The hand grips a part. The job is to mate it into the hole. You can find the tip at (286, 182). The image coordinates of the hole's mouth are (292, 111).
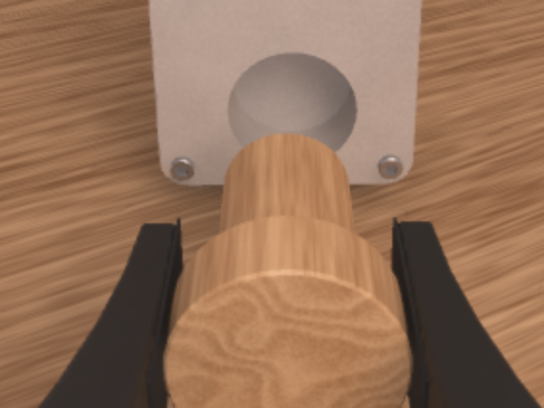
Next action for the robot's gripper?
It's lined up and straight, so push it straight in.
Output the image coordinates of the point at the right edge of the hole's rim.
(357, 110)
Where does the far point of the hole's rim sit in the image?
(293, 167)
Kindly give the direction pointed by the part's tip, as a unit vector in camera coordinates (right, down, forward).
[0.00, -0.36, 0.93]
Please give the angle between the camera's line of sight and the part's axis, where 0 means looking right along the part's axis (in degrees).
33 degrees
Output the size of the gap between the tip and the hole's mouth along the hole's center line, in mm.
30 mm
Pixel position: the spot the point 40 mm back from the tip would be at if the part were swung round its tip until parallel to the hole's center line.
(287, 327)
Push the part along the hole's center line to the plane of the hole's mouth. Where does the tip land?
(285, 109)
